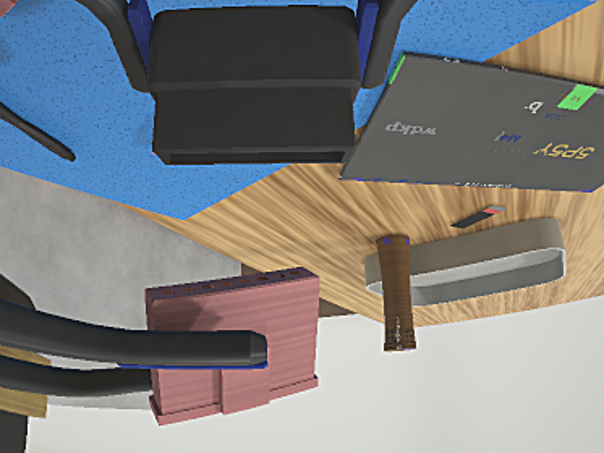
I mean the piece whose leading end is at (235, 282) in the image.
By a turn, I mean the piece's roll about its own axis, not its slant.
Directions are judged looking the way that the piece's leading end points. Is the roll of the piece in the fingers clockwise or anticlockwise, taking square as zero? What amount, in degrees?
Clockwise, 30 deg
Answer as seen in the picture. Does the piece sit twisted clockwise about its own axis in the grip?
No
